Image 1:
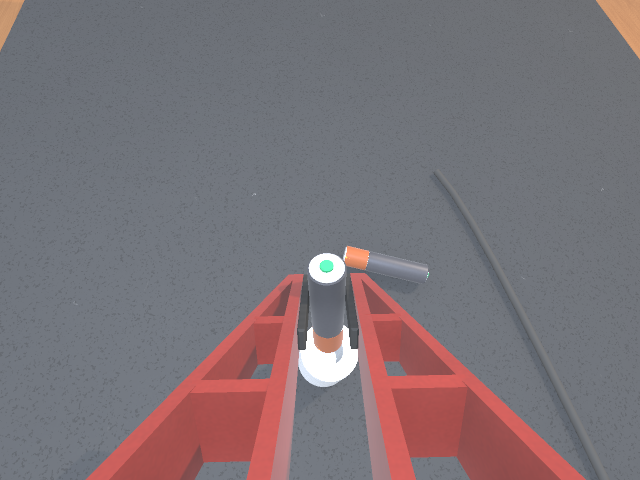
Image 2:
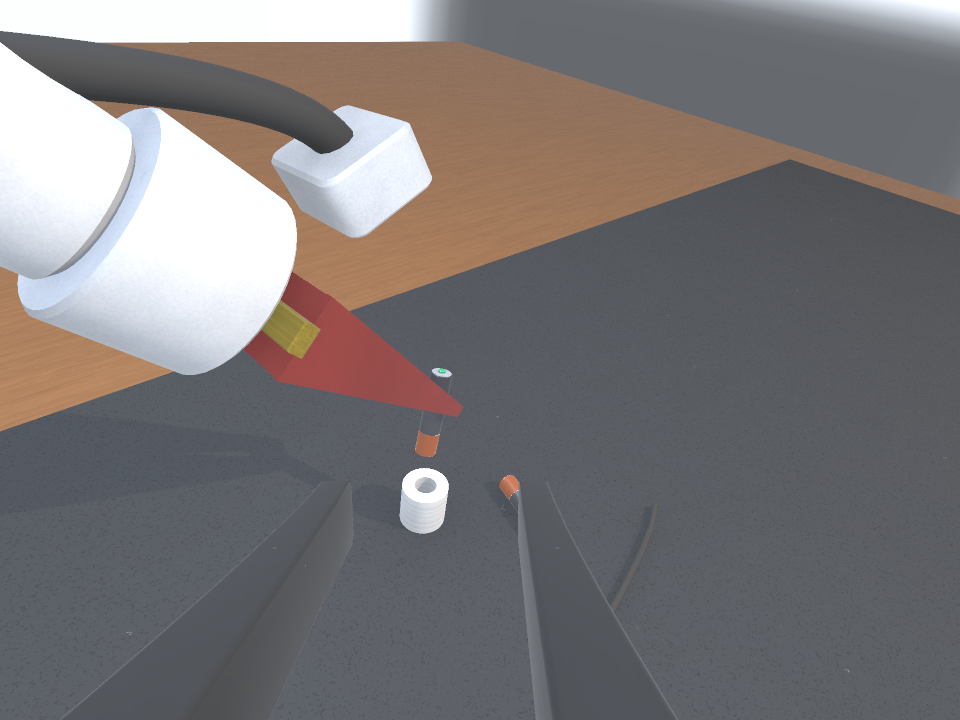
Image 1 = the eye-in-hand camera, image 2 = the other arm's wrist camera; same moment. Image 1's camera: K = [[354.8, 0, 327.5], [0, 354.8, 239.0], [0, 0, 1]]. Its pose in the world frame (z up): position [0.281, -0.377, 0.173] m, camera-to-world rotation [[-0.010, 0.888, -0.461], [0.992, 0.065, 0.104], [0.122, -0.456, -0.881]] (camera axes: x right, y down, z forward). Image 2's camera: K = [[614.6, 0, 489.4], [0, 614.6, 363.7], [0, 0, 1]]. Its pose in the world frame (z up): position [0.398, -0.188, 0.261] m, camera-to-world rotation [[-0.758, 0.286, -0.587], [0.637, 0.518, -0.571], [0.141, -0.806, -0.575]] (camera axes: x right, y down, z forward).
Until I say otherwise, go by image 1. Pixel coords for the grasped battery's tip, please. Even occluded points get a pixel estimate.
(328, 339)
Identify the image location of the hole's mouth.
(330, 350)
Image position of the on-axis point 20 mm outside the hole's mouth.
(337, 340)
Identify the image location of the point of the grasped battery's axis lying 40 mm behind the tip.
(326, 276)
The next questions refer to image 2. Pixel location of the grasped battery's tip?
(425, 451)
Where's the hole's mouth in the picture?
(425, 484)
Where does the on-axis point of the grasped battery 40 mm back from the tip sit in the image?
(440, 379)
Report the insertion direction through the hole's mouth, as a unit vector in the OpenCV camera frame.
[-0.14, 0.81, 0.57]
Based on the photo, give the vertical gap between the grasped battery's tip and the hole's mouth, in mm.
20.5 mm
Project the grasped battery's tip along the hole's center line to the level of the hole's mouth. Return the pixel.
(422, 480)
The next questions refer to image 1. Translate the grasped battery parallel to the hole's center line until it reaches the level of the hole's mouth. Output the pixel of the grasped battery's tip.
(321, 349)
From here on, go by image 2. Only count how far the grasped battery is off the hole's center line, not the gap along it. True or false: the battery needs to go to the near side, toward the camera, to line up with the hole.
True
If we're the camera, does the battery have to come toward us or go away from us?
toward us
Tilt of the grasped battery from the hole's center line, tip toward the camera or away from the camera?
Toward
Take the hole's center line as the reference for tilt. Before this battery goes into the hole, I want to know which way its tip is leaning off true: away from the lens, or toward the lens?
Toward the lens
